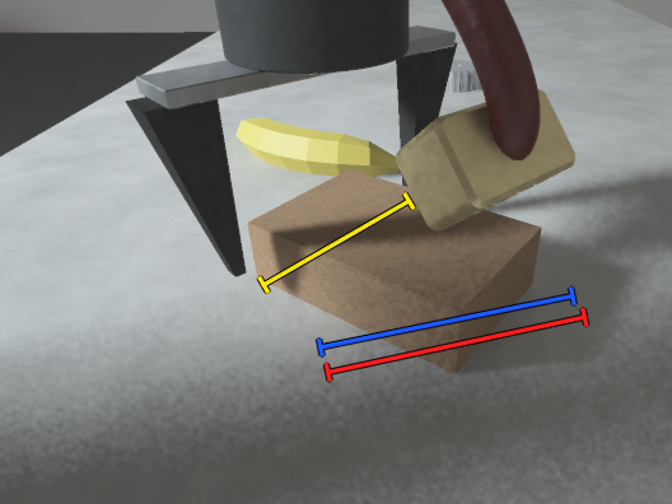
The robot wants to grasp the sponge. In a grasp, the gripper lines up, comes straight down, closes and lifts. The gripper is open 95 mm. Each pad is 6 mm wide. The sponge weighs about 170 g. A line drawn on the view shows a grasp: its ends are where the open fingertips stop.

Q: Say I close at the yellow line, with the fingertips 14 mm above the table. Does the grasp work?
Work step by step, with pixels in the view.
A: Open fingertips: [263, 284] and [409, 200]
Way in: clear.
The fingers overlap it by 15 mm from their tips.
Width at the pads: 68 mm
Once gripped, the pads press on it about 5° from head-on.
Weight: about 170 g
Center of mass: [392, 253], 27 mm horizontally from the middle of where it's gripped
The pads can hold that.
Answer: Yes.
